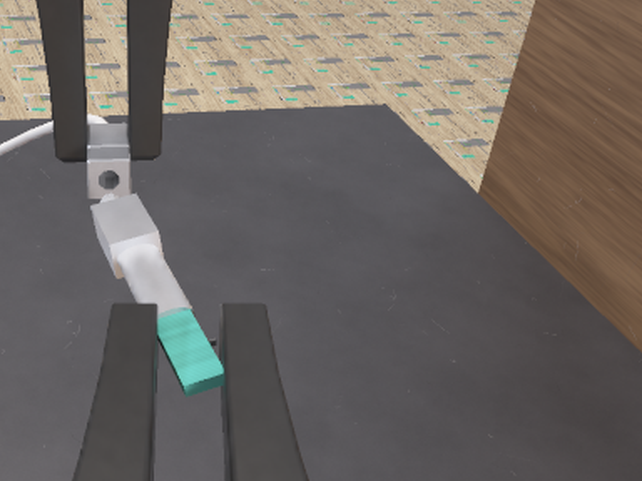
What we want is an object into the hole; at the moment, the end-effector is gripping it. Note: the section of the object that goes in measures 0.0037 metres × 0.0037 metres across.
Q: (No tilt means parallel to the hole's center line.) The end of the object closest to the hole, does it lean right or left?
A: It leans left.
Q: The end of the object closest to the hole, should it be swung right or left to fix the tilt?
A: It should be swung right.
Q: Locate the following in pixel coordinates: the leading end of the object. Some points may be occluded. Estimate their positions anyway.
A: (109,202)
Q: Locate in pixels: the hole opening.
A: (109,180)
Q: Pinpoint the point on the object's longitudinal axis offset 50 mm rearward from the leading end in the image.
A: (179,334)
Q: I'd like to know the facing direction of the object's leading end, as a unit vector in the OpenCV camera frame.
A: [-0.28, -0.32, 0.90]
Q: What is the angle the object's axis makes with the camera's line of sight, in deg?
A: 27 degrees
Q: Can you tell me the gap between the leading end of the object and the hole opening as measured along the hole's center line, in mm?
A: 11.4 mm
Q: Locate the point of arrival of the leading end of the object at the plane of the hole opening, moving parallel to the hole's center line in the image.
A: (109,179)
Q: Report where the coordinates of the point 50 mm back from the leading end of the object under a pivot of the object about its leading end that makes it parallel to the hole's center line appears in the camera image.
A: (112,337)
